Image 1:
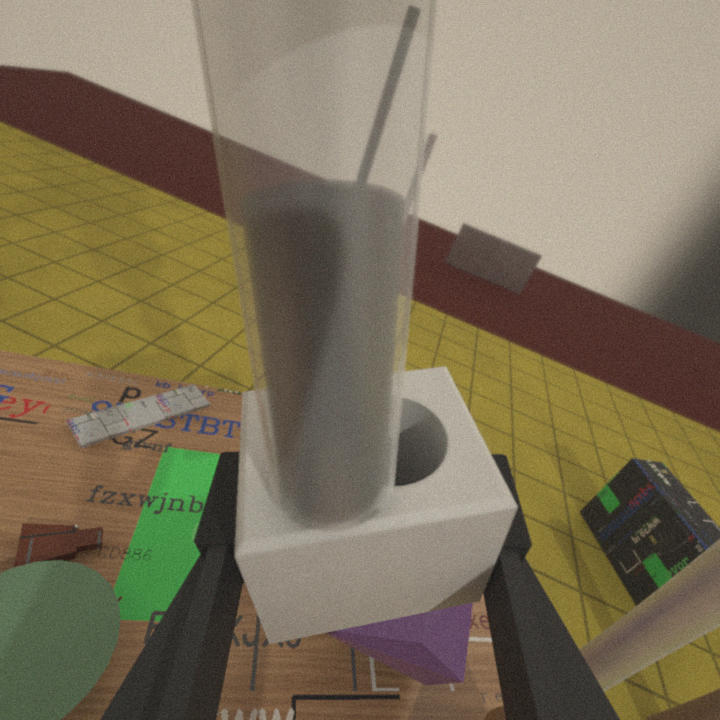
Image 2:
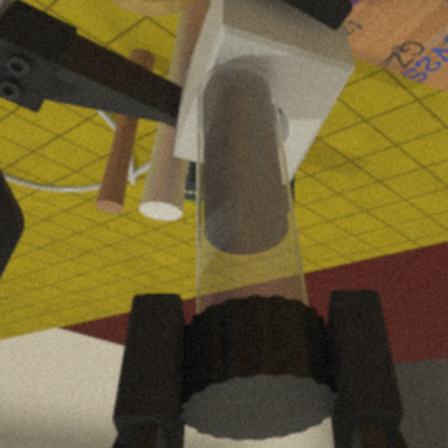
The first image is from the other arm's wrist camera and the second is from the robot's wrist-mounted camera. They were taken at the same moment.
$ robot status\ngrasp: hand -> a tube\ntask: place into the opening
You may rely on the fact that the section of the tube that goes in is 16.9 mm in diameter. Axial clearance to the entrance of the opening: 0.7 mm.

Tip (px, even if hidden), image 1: (333, 479)
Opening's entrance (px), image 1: (389, 436)
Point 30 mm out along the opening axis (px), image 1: (398, 259)
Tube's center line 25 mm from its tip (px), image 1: (327, 324)
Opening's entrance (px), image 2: (250, 129)
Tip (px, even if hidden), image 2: (236, 91)
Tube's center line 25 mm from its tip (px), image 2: (242, 174)
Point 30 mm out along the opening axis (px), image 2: (251, 228)
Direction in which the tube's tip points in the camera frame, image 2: [-0.07, -0.70, 0.71]
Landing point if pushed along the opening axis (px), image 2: (236, 89)
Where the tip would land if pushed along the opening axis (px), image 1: (333, 482)
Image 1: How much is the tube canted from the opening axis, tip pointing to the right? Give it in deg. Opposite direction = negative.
-1
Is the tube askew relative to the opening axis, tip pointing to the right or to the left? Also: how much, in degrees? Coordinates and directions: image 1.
1° left
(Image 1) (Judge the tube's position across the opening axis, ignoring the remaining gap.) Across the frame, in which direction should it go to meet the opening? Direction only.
right
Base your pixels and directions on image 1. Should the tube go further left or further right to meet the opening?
right
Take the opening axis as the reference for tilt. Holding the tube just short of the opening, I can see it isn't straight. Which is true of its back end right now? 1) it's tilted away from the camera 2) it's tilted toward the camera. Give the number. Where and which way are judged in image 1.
1
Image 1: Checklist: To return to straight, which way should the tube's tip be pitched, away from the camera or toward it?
The tip should be pitched 4° away from the camera.
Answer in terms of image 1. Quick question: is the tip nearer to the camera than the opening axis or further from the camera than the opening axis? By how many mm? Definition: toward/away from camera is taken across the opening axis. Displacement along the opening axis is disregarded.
8.3 mm nearer
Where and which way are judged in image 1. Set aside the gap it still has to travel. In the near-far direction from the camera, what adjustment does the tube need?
Move it farther from the camera.
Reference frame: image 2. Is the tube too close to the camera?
Yes.
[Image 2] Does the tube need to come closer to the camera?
No.
